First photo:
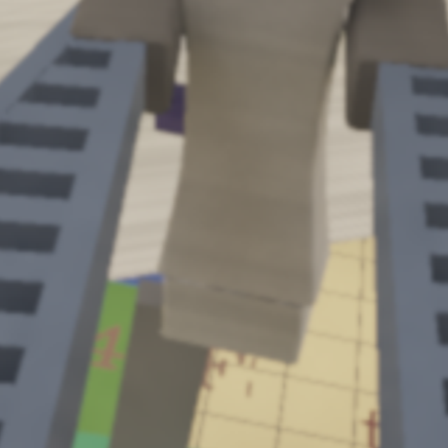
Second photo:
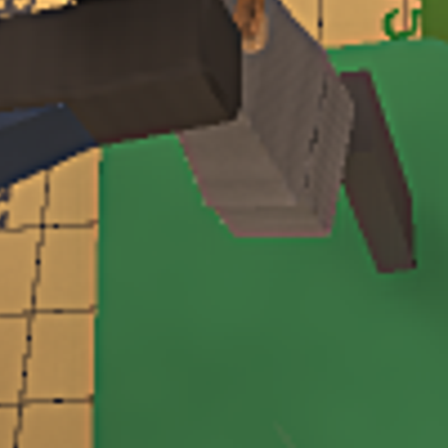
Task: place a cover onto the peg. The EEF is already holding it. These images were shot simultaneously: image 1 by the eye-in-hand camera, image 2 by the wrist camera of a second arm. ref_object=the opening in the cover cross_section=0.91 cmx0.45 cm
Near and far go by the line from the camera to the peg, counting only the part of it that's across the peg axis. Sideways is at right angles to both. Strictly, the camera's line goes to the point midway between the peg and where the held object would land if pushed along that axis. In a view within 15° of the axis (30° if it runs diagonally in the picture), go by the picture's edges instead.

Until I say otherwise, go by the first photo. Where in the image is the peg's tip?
(178, 297)

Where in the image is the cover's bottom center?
(239, 319)

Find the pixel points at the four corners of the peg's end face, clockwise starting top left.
(139, 278), (220, 291), (217, 316), (135, 303)

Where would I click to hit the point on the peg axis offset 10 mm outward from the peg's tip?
(194, 218)

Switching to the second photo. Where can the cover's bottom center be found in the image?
(295, 170)

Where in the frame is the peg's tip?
(350, 112)

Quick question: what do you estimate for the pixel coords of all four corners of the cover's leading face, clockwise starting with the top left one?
(261, 105), (356, 103), (331, 238), (232, 239)

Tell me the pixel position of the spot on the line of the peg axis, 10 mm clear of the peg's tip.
(332, 64)

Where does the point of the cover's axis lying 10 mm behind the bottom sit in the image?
(260, 115)

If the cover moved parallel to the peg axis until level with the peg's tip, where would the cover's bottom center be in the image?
(300, 180)

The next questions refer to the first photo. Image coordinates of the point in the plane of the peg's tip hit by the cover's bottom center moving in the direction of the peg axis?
(235, 337)

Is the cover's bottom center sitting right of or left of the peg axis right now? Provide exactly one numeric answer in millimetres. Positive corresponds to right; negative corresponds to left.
+6.7

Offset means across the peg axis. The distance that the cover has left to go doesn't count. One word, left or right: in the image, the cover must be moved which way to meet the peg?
left

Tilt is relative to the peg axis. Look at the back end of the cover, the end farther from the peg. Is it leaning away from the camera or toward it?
Toward it

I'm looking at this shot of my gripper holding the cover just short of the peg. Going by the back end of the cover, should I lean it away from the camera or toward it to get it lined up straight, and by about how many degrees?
Away from the camera, 7°

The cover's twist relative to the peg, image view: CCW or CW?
CW

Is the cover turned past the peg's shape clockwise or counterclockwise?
clockwise

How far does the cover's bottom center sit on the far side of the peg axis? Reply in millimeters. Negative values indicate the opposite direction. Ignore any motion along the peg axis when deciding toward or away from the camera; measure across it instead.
-4.5

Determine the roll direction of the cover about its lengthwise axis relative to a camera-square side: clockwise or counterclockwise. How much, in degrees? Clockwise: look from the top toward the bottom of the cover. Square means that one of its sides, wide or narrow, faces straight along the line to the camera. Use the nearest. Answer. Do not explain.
Clockwise, 11°
